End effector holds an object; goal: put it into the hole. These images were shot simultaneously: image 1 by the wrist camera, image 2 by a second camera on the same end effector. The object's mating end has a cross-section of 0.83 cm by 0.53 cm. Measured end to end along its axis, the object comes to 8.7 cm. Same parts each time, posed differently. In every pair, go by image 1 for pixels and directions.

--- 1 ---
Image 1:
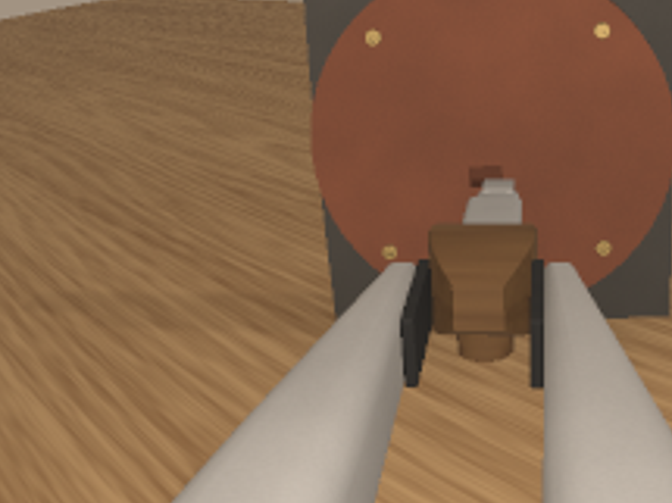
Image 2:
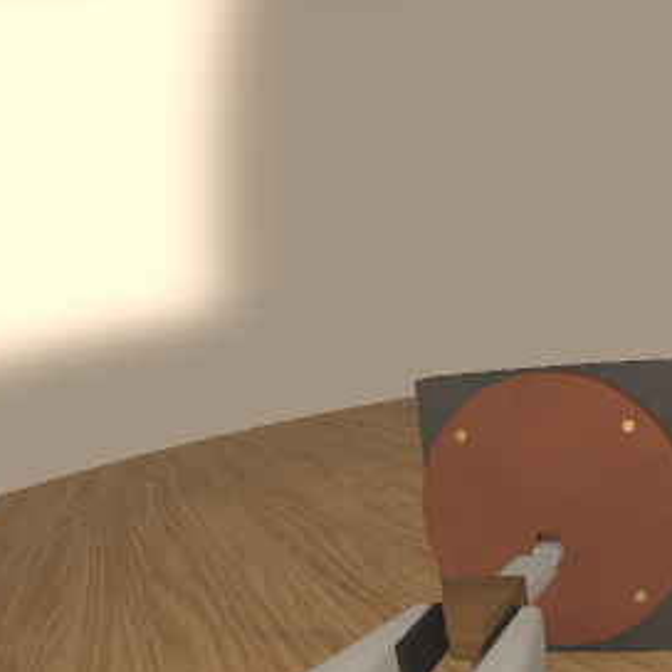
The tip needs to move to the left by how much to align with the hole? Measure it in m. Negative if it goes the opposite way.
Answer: +0.0042
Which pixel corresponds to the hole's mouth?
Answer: [486, 176]

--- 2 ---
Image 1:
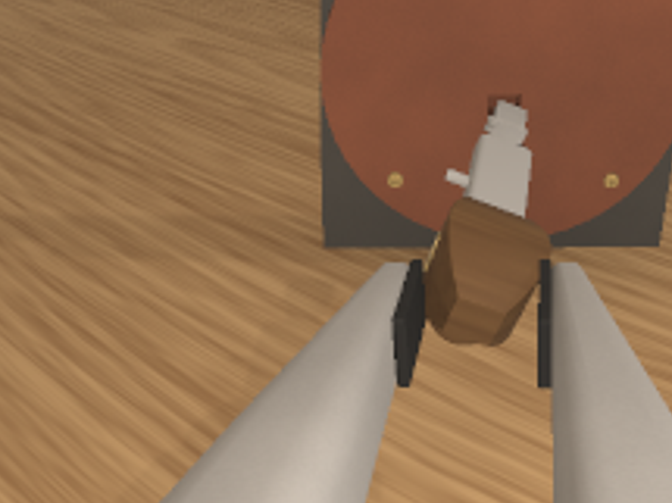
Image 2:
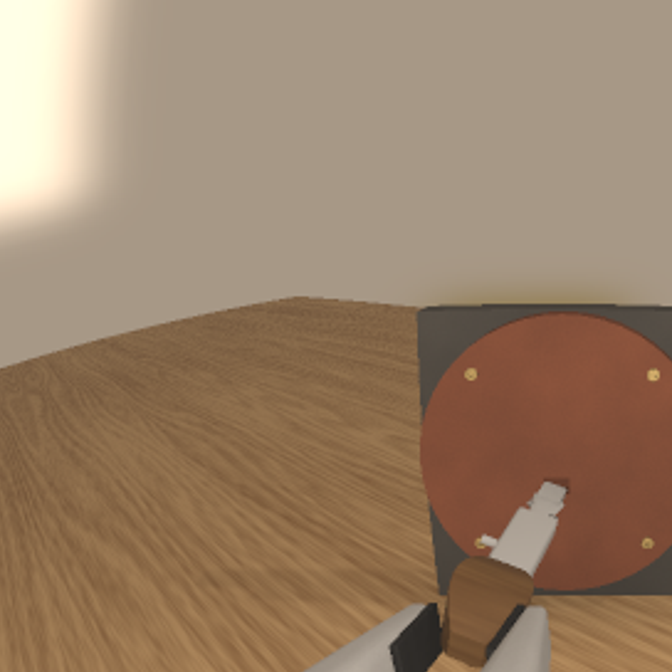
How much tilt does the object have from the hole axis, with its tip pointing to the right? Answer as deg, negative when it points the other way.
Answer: +14
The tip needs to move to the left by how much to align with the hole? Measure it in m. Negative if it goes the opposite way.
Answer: +0.0009
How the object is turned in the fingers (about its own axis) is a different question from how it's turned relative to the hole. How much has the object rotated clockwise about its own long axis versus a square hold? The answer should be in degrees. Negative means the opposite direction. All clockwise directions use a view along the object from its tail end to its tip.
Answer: +23
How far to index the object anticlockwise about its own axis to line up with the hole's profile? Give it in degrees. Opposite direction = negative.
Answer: +18
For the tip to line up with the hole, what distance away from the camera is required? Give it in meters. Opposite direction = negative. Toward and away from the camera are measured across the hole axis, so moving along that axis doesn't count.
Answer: +0.0024
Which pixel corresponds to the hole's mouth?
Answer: [504, 106]

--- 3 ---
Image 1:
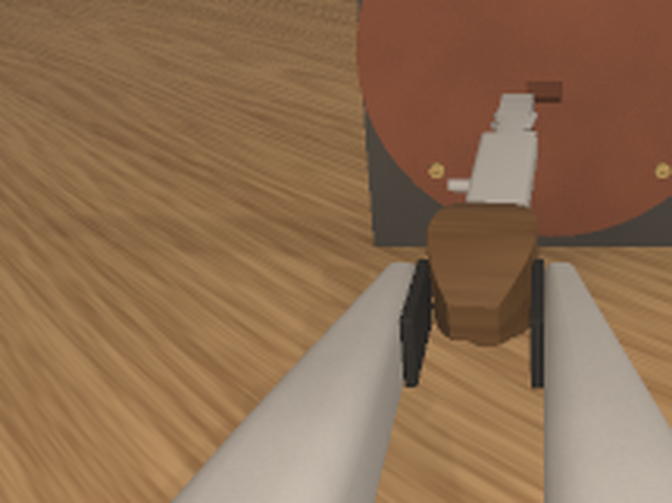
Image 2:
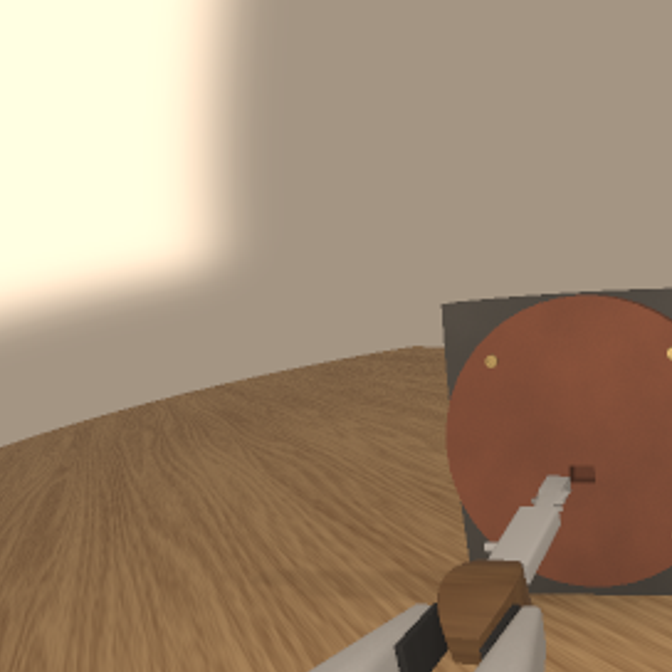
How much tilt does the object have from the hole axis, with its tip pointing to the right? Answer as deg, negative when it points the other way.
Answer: +4
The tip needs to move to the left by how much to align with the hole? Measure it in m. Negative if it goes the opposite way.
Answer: -0.0067
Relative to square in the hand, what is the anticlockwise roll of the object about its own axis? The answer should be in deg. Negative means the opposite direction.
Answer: +1
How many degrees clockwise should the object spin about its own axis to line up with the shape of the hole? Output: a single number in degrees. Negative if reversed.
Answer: 0
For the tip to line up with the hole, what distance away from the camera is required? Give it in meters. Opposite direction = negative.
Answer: -0.0011
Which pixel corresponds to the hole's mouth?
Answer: [543, 92]
